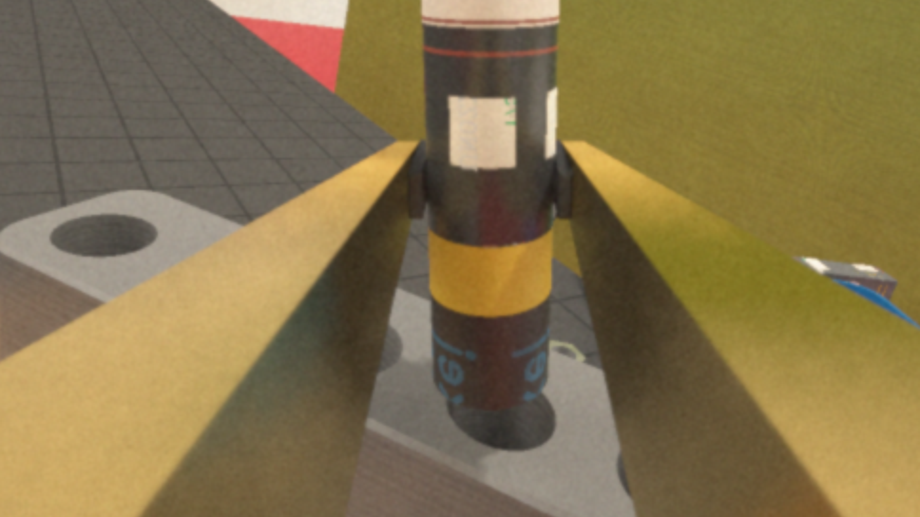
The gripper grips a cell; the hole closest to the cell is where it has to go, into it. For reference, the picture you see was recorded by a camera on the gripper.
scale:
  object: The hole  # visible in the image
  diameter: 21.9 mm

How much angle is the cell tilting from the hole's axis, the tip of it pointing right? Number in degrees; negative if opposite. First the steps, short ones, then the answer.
Tip at (490, 372)
50 mm back along its center line: (490, 103)
If it were straight, that would be at (557, 111)
The difference has a component of 65.9 px left
At about 6.24 px/mm, that's 65.9 / 6.24 = 10.6 mm
Its upper end leans asin(10.6 / 50) = 12° that way, so its tip points right
So: +12
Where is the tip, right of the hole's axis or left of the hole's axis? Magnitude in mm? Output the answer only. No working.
left, 3.6 mm
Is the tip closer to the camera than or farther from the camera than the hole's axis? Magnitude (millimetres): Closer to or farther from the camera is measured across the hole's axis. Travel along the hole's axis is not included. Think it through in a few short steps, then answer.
Tip at (490, 372), hole at (501, 407)
Gap along the axis ≈ 10.5 mm
Pushed straight in, it lands at (478, 419)
Its miss has a component of 18.4 px closer to the camera
Scale that way ≈ 3.58 px/mm
Offset = 18.4 / 3.58 = 5.1 mm
So: closer, 5.1 mm
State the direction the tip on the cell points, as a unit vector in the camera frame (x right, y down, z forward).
[0.00, 0.96, 0.27]
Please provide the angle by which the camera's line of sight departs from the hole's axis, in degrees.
52°
